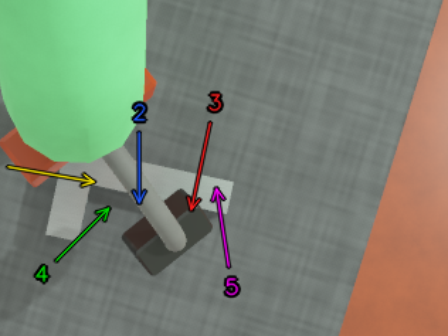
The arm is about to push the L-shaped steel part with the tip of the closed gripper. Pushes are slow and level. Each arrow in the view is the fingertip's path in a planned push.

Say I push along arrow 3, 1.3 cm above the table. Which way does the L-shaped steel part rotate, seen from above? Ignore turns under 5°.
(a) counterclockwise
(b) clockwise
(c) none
b
